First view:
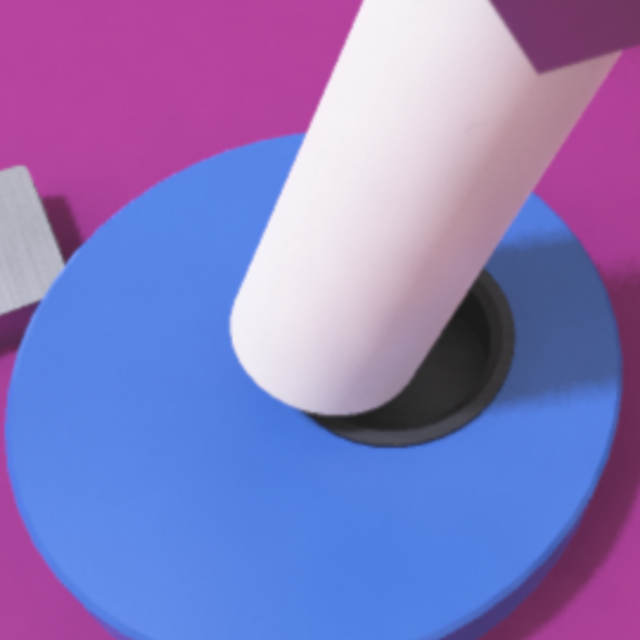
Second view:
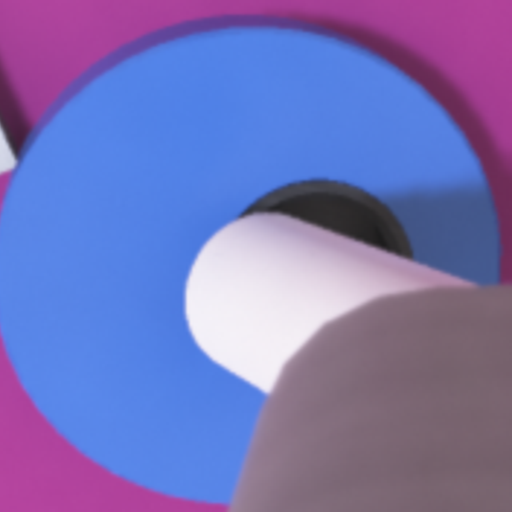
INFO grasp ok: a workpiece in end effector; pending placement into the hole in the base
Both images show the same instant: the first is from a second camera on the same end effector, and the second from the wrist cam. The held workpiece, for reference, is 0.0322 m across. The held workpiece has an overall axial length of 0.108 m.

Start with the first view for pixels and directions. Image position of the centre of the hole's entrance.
[401, 334]
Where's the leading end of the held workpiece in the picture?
[329, 330]
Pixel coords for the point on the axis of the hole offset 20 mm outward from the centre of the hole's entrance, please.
[401, 278]
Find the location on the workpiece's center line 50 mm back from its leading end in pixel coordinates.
[434, 135]
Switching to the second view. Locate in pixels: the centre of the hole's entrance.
[317, 278]
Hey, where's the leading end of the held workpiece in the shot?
[262, 293]
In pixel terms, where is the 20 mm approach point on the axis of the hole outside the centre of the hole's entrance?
[335, 313]
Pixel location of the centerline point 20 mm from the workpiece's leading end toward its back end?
[312, 317]
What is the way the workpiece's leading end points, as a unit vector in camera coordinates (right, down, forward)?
[-0.59, -0.24, 0.77]
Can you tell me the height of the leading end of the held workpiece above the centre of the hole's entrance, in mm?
5.8 mm
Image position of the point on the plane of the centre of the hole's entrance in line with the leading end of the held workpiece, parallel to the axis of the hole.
[258, 283]
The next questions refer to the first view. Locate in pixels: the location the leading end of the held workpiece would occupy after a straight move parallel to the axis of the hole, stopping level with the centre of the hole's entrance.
[331, 346]
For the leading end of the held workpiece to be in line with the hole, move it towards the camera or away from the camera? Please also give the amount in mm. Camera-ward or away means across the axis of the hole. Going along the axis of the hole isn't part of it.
Away, 0.8 mm
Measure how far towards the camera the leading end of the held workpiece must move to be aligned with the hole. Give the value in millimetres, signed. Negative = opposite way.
-0.8
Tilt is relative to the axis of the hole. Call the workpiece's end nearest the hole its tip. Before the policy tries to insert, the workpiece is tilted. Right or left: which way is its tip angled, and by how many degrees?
Left, 20 degrees
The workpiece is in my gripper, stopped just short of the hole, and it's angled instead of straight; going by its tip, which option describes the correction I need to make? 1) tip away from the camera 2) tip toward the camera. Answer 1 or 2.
1
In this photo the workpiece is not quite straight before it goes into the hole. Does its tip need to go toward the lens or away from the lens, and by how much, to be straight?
Away from the lens, 6°
